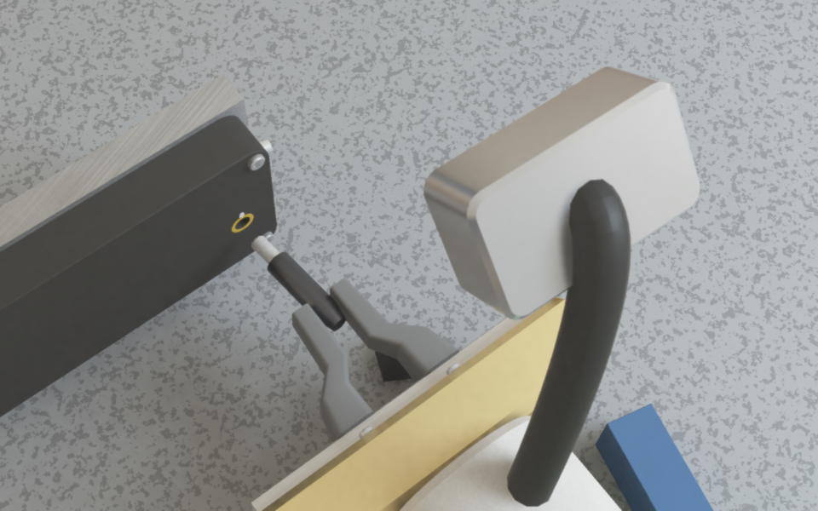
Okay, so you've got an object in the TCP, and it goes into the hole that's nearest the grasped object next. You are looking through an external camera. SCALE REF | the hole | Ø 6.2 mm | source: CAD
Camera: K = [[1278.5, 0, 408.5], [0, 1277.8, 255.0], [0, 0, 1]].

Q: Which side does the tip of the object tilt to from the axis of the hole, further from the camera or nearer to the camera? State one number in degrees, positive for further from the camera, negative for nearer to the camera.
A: 1
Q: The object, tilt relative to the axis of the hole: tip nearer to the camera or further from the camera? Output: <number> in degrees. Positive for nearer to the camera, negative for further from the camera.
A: -1
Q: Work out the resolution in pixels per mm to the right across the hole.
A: 3.0
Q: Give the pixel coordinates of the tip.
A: [256, 240]
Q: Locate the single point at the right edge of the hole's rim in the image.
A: [249, 217]
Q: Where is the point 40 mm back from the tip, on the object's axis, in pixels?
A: [334, 319]
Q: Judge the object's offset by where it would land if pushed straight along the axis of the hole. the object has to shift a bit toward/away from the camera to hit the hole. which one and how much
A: toward, 4.0 mm
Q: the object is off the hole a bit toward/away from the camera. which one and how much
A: away, 4.0 mm
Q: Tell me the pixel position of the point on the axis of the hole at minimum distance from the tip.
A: [253, 236]
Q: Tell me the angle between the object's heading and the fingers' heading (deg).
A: 6 deg
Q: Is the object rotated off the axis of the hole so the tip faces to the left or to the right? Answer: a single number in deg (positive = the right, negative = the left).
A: -5
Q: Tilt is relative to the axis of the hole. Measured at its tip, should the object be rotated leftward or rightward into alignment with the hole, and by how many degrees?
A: Rightward, 5°
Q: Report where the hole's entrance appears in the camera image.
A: [242, 223]
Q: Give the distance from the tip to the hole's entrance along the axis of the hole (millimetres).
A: 6.3 mm
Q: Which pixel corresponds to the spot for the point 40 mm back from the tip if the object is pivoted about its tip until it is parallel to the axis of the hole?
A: [326, 327]
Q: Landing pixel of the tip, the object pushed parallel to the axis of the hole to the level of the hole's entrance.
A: [245, 227]
